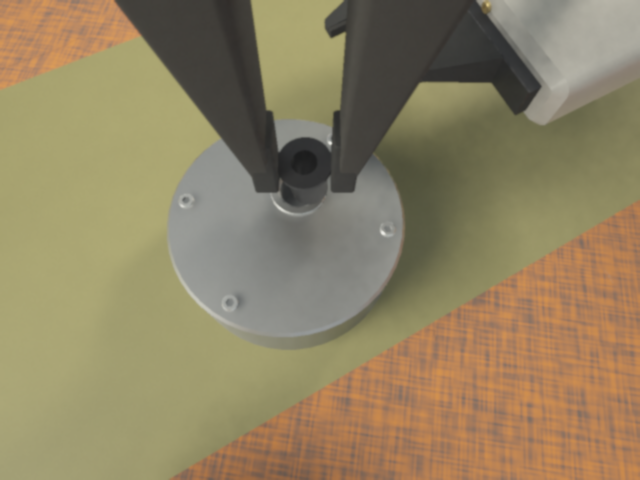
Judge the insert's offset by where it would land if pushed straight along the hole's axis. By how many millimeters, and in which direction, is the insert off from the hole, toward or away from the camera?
1 mm toward the camera

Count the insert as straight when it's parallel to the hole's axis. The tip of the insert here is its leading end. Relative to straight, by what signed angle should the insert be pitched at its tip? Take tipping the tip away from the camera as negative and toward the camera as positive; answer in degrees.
+6°

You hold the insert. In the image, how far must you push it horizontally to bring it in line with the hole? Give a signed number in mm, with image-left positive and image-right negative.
+5 mm

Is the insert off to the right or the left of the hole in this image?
The right

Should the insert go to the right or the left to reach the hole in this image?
The left

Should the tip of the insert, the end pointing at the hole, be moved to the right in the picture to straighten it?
No
